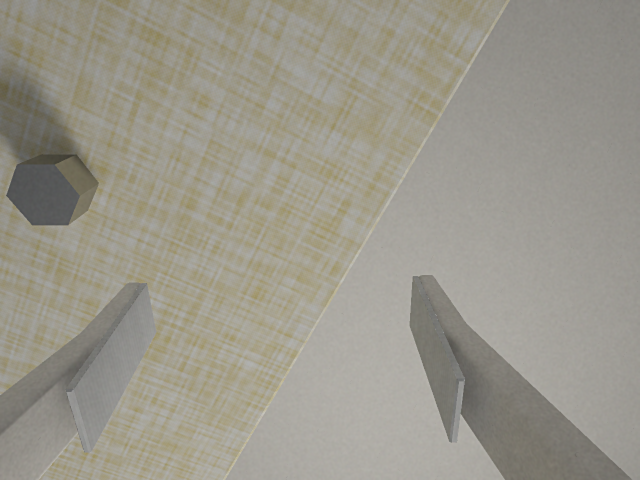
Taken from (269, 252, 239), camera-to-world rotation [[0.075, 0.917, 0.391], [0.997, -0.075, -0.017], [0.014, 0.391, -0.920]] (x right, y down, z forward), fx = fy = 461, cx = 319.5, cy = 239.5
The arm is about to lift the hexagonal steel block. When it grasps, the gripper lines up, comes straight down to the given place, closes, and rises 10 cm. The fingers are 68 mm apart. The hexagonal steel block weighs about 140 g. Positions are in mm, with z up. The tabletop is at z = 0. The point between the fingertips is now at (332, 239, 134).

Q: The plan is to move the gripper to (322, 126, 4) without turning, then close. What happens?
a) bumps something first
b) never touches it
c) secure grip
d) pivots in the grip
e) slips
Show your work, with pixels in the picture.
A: Open fingertips: (12, 175) and (144, 171)
Their height above the table: 4 mm
Way in: clear.
The fingers overlap it by 18 mm from their tips.
Width at the pads: 35 mm
Once gripped, the pads press on it head-on.
Weight: about 140 g
Center of mass: (54, 189), 6 mm horizontally from the middle of where it's gripped
The pads can hold that.
Answer: c

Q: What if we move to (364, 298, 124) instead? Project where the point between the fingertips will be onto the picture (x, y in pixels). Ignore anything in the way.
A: (488, 365)

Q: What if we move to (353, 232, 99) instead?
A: (276, 308)
